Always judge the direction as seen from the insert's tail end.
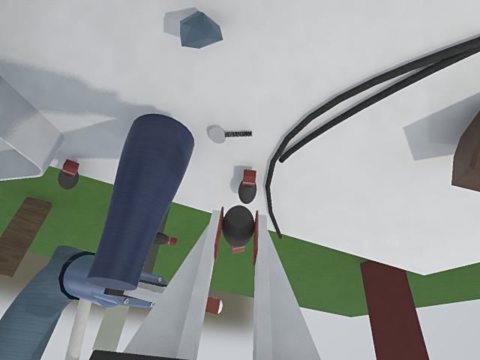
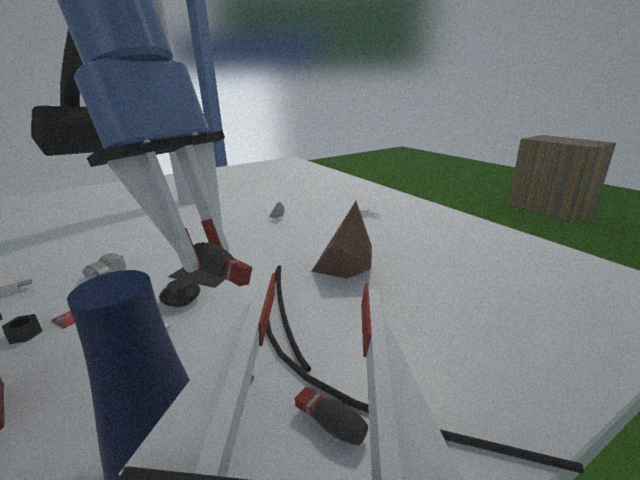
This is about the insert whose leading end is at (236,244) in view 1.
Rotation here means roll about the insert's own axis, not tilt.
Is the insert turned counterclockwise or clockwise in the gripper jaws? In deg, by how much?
19 degrees counterclockwise

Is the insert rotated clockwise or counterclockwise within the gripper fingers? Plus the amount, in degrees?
19 degrees counterclockwise
